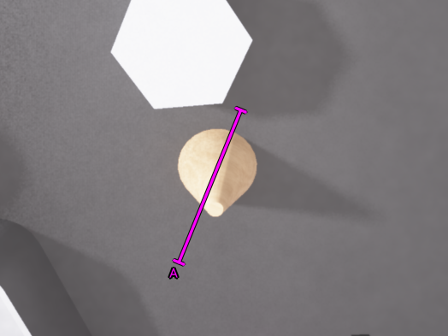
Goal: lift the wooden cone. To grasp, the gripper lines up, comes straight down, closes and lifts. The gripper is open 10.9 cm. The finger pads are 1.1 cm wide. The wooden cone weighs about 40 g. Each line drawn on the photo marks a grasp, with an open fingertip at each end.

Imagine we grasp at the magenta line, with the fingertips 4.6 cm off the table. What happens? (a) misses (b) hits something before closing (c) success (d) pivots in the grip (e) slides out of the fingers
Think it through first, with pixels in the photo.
Open fingertips: (178, 262) and (240, 110)
Way in: clear.
The fingers overlap it by 2.2 cm from their tips.
Width at the pads: 2.2 cm
Once gripped, the pads press on it about 20° from head-on.
Weight: about 40 g
Center of mass: (217, 177), 0.5 cm horizontally from the middle of where it's gripped
The pads can hold that.
Answer: c
